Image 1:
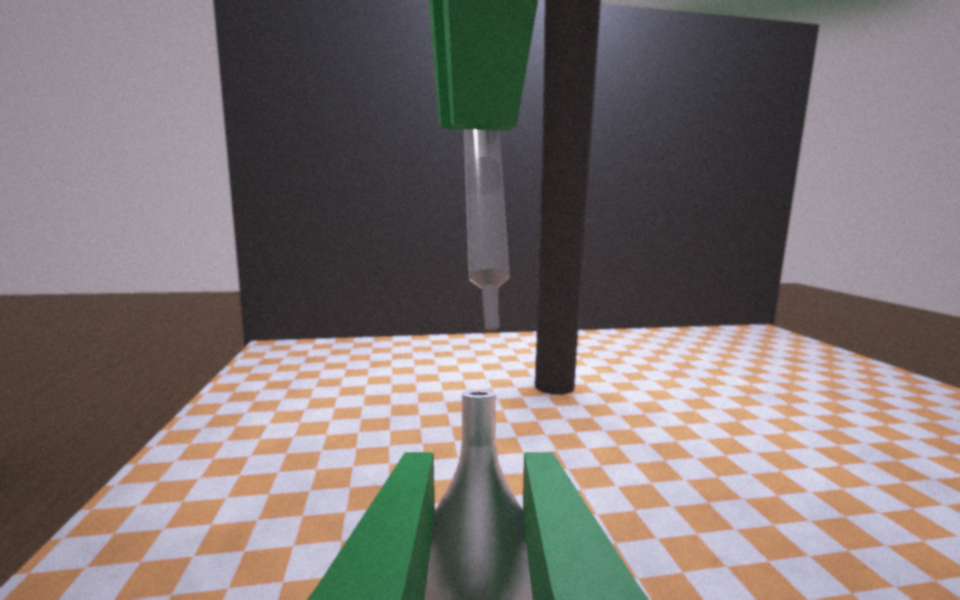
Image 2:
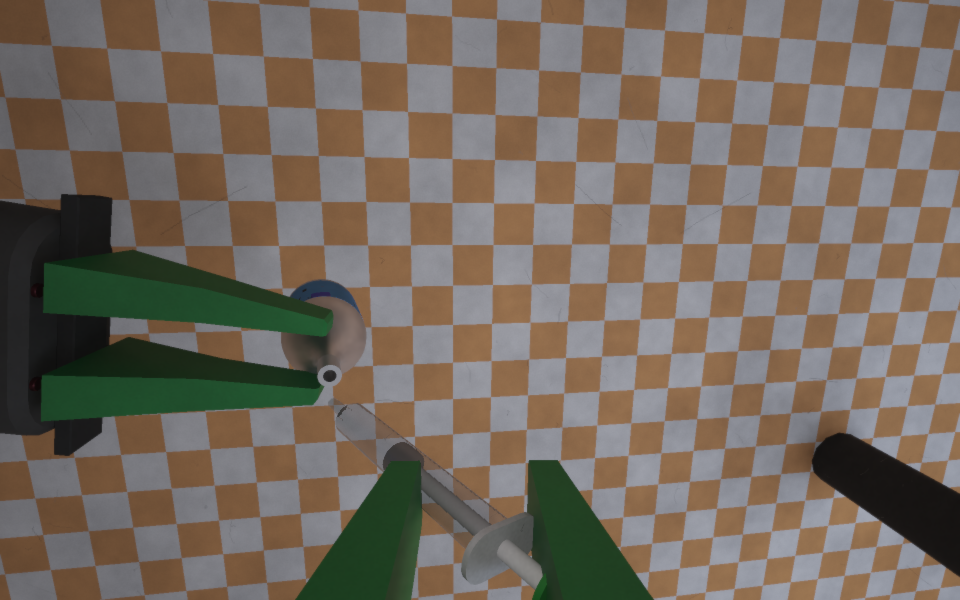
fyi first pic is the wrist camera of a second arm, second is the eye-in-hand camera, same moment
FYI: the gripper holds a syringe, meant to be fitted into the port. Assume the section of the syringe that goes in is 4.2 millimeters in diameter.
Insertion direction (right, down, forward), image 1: [0.00, 1.00, 0.01]
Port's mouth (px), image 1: (478, 393)
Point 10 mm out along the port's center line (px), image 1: (478, 354)
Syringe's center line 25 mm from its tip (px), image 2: (367, 432)
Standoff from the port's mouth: 17 mm
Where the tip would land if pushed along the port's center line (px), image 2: (330, 384)
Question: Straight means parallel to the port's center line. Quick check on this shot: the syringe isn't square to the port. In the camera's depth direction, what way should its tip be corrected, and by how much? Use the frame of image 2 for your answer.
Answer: Away from the camera, 2.6°
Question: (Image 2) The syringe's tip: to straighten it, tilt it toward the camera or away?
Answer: Away, by 2.6°.
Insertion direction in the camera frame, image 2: [-0.34, -0.22, 0.91]
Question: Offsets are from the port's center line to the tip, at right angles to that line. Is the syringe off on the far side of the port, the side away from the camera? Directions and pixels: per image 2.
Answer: Yes
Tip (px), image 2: (332, 402)
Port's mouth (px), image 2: (329, 375)
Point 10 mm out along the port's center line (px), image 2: (331, 386)
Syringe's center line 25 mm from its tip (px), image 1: (487, 240)
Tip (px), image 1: (491, 327)
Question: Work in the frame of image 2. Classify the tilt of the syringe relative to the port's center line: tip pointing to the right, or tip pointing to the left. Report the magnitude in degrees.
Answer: 21.1 degrees left
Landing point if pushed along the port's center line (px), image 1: (491, 393)
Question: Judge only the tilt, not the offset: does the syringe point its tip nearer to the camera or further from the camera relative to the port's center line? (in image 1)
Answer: Nearer
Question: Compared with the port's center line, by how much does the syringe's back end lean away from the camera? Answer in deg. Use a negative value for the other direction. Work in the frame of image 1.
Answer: 21.1
